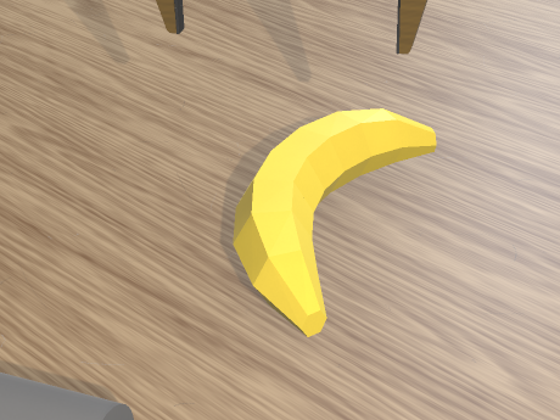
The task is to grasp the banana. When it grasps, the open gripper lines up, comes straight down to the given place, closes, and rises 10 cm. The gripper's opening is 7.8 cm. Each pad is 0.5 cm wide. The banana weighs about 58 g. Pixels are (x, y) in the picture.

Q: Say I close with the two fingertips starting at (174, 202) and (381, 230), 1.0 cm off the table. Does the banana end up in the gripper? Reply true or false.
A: true
